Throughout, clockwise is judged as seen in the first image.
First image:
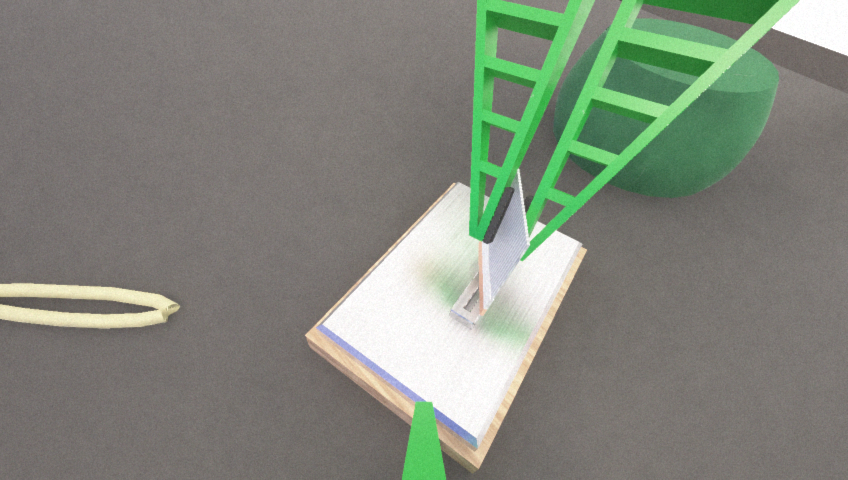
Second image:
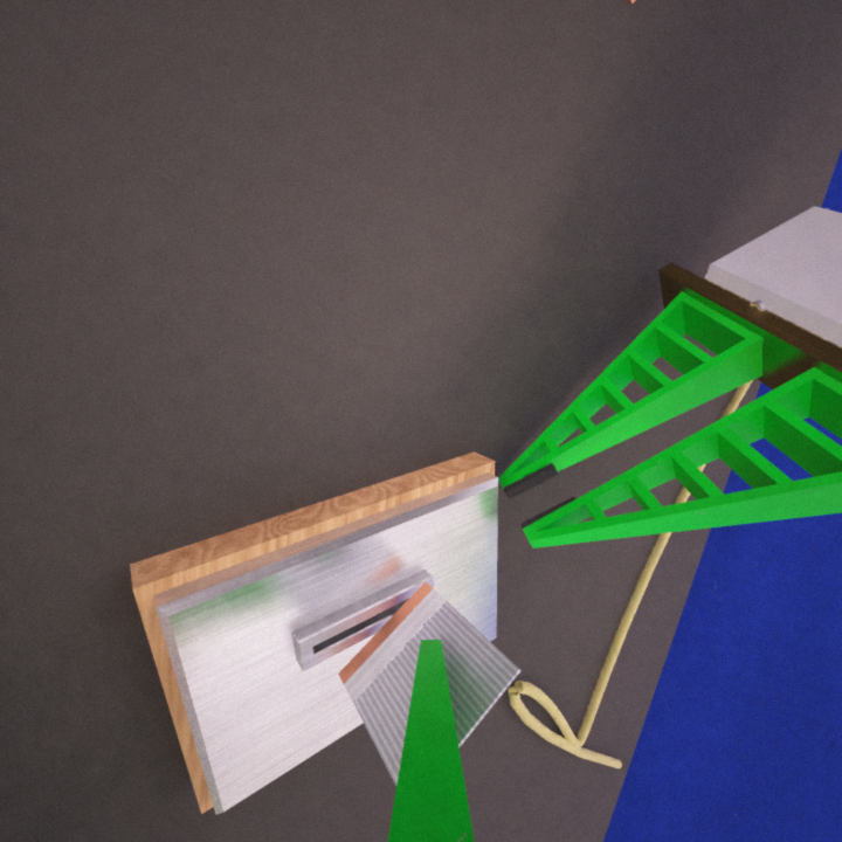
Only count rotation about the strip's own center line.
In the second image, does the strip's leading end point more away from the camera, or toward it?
away
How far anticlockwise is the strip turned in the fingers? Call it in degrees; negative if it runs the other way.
30
